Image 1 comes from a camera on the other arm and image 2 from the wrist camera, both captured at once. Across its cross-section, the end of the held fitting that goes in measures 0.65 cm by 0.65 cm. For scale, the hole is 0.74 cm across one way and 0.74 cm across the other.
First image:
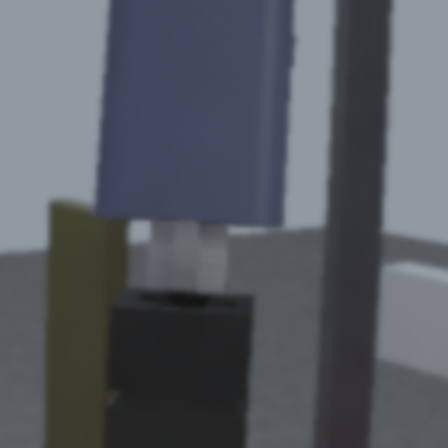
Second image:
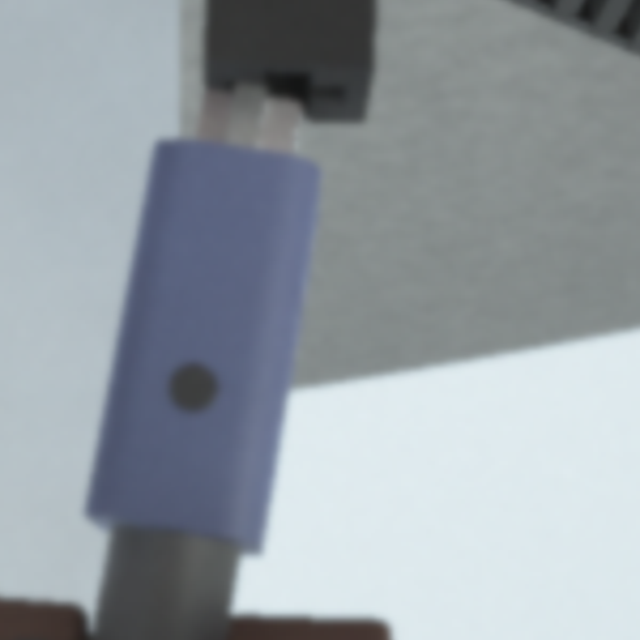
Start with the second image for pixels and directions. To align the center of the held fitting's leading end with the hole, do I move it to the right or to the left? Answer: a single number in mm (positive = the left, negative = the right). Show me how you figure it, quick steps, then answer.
Tip at (253, 101), hole at (287, 93)
Gap along the axis ≈ 0.5 mm
Pushed straight in, it lands at (253, 94)
Its miss has a component of 33.7 px to the left
Scale that way ≈ 15.1 px/mm
Offset = 33.7 / 15.1 = 2.2 mm
So: -2.2
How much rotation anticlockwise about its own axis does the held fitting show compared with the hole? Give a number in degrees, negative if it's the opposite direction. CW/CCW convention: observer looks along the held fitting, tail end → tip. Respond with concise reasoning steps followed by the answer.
Across its tip, its midline runs from (205, 94) to (301, 107)
Matched to the hole, that would run from (205, 93) to (301, 108)
So it's rolled about 1° anticlockwise
So: 1
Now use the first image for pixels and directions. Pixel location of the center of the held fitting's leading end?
(185, 290)
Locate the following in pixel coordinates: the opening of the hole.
(186, 300)
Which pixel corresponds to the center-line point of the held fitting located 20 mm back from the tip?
(200, 55)
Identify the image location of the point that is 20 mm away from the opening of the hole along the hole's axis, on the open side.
(199, 57)
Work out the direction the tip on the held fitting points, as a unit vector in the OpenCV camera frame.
[-0.06, 0.98, -0.18]
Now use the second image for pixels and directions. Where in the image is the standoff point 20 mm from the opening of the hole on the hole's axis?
(273, 393)
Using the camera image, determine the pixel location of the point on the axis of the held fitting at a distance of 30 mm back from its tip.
(174, 552)
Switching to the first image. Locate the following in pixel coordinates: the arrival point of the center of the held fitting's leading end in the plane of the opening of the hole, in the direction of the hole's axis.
(185, 296)
